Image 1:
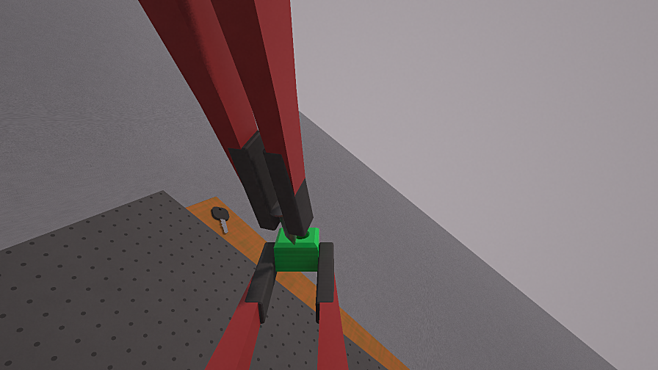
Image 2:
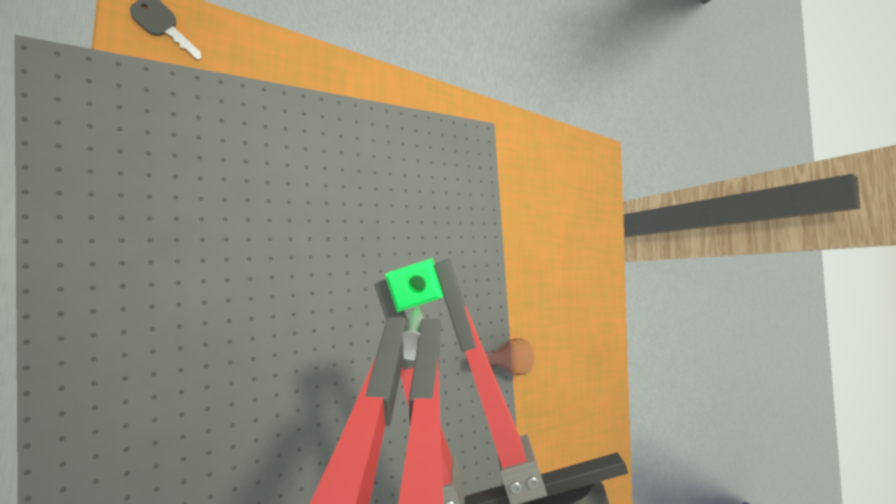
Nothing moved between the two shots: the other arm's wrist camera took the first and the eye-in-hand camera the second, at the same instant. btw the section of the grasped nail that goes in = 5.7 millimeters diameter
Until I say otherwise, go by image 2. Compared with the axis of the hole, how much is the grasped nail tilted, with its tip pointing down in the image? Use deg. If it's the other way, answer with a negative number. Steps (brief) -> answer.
Tip at (418, 306)
20 mm back along its center line: (413, 333)
If it were straight, that would be at (412, 316)
The difference has a component of 17.9 px down in the image
At about 2.53 px/mm, that's 17.9 / 2.53 = 7.1 mm
Its back end leans asin(7.1 / 20) = 21° that way, so its tip points up in the image
Final answer: -21
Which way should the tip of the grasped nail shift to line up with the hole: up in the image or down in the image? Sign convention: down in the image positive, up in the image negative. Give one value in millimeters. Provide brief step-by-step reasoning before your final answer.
Tip at (418, 306), hole at (416, 285)
Gap along the axis ≈ 0.3 mm
Pushed straight in, it lands at (418, 306)
Its miss has a component of 21.4 px down in the image
Scale that way ≈ 2.26 px/mm
Offset = 21.4 / 2.26 = 9.5 mm
Final answer: -9.5
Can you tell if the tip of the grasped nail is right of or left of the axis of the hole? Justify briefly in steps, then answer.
Tip at (418, 306), hole at (416, 285)
Gap along the axis ≈ 0.3 mm
Pushed straight in, it lands at (418, 306)
Its miss has a component of 1.7 px right
Scale that way ≈ 2.27 px/mm
Offset = 1.7 / 2.27 = 0.7 mm
Final answer: right
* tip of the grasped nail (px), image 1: (294, 244)
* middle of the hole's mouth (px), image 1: (300, 234)
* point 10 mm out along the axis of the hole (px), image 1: (300, 216)
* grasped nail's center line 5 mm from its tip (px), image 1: (292, 237)
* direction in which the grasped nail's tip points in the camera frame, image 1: [0.10, 0.73, 0.67]
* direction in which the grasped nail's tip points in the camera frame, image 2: [0.03, -0.41, 0.91]
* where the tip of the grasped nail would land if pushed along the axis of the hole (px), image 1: (294, 244)
